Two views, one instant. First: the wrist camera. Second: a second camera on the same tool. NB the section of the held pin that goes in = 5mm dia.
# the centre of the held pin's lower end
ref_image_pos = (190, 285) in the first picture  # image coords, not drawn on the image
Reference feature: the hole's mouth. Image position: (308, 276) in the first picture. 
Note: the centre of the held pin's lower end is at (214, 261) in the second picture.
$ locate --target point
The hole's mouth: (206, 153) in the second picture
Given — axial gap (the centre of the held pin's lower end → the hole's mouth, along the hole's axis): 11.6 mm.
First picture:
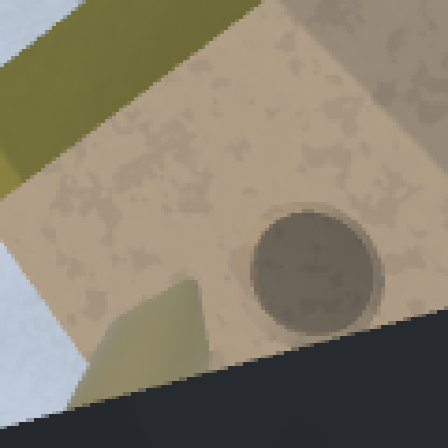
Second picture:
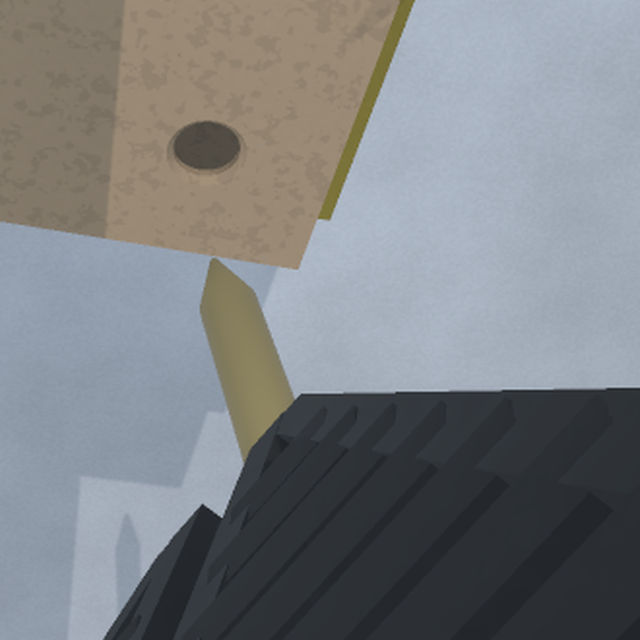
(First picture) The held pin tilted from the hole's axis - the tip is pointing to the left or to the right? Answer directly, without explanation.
left
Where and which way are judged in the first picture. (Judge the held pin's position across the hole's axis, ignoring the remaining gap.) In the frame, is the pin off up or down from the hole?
up
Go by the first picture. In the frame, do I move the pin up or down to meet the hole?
down
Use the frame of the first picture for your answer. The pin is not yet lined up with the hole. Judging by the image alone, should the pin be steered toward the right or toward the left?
Toward the right
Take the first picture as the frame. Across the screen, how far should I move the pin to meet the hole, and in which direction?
2.9 mm to the right
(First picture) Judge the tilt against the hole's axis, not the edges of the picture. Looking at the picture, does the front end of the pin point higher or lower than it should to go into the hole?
higher
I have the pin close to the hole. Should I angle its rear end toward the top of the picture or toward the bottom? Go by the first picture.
Top
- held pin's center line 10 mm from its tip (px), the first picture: (143, 385)
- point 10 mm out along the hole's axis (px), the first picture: (259, 320)
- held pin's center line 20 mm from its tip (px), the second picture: (258, 394)
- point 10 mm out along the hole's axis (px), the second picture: (209, 221)
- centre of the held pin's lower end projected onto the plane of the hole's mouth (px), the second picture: (210, 181)
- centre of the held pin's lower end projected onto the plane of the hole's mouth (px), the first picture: (253, 237)
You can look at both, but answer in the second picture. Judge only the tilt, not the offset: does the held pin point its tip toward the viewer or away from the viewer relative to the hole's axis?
away
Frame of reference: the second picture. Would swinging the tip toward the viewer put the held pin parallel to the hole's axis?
yes
